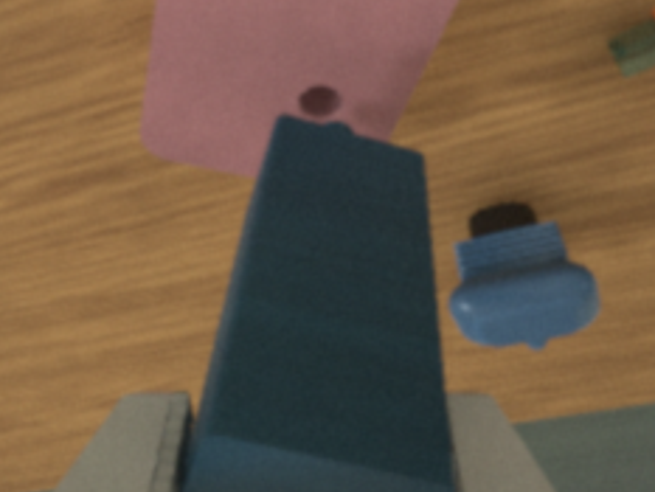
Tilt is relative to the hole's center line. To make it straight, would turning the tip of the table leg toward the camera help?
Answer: Yes

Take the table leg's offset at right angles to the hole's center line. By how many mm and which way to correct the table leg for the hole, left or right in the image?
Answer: 4.3 mm left

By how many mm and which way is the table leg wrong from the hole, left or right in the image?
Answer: 4.3 mm right

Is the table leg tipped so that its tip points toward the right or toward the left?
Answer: Its tip points toward the right.

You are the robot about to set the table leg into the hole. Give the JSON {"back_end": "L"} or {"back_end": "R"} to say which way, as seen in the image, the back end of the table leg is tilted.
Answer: {"back_end": "L"}

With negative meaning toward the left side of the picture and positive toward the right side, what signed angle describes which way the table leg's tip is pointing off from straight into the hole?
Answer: +3°

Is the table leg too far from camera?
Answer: Yes

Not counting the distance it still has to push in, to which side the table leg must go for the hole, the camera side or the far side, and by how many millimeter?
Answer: To the camera side, 3.7 mm.

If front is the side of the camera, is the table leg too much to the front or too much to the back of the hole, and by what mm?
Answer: Too much to the back, 3.7 mm.
